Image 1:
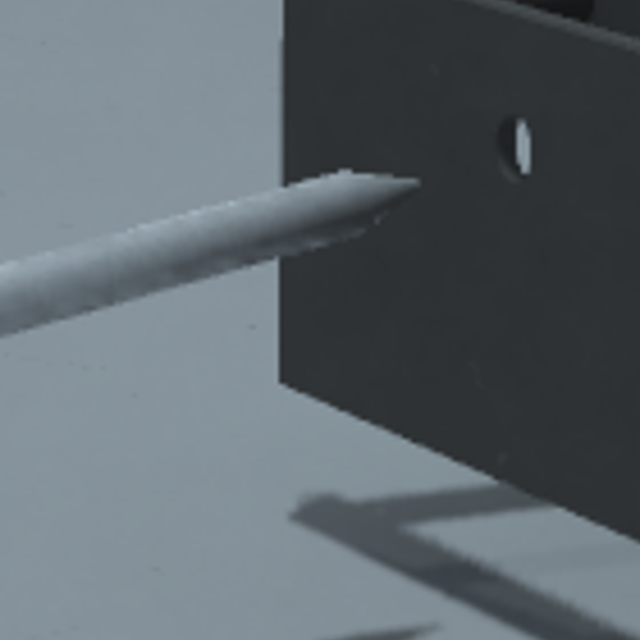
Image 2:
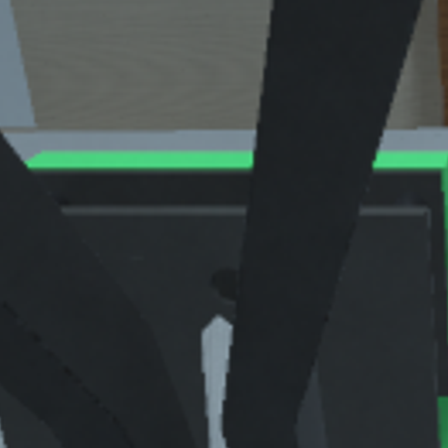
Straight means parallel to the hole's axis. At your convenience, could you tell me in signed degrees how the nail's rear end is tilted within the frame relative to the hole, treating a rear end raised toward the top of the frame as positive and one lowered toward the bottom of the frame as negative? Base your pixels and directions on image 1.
-8°
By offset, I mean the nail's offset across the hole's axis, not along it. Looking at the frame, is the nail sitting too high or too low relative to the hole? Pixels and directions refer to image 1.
Too low
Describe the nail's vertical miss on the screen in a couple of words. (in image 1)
Too far down
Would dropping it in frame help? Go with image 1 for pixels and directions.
No
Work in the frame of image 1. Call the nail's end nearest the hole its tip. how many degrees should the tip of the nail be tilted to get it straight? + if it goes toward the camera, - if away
+14°
